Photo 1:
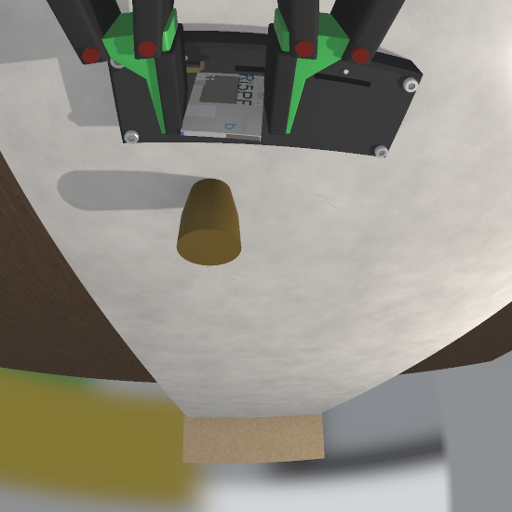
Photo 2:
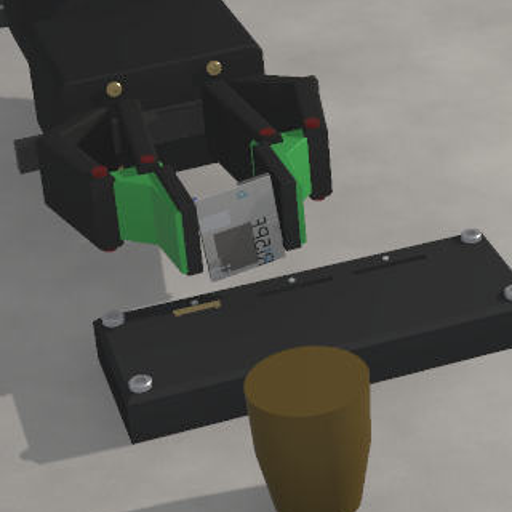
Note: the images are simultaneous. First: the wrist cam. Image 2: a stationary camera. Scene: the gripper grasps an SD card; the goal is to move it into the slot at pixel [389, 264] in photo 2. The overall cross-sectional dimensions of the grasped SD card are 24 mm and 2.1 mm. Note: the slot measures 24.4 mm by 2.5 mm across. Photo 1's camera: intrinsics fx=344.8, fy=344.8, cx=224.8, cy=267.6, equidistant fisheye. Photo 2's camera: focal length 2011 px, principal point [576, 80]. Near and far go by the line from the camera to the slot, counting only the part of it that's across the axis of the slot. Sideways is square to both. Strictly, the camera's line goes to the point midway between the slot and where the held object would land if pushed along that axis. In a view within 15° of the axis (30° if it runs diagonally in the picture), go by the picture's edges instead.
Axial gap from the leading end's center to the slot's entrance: 10 mm
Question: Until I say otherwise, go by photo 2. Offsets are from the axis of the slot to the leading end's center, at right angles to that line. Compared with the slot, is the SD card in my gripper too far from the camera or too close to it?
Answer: It's too close to the camera.
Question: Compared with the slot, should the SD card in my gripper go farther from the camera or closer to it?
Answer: It should go farther from the camera.
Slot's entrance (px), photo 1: [343, 79]
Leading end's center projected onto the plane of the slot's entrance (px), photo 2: [251, 294]
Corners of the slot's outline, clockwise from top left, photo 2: [351, 271], [424, 254], [427, 258], [354, 275]
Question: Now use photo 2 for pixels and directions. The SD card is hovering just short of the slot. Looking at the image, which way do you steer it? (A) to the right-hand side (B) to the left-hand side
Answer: A
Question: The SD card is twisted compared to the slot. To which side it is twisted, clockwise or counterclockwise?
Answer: Counterclockwise
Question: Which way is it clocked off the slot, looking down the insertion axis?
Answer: Counterclockwise
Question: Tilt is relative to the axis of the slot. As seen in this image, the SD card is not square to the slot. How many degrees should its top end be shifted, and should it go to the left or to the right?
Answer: 4 degrees, to the right
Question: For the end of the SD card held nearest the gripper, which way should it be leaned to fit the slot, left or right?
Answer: right
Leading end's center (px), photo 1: [231, 75]
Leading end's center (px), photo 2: [248, 268]
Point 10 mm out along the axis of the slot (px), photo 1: [350, 92]
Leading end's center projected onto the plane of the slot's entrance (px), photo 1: [230, 64]
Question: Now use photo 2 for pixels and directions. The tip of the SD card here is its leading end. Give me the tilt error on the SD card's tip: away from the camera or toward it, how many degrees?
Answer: Away from the camera, 9°
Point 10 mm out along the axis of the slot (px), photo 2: [387, 237]
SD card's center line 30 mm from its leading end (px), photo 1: [221, 131]
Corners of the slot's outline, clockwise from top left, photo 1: [315, 72], [371, 82], [369, 87], [313, 78]
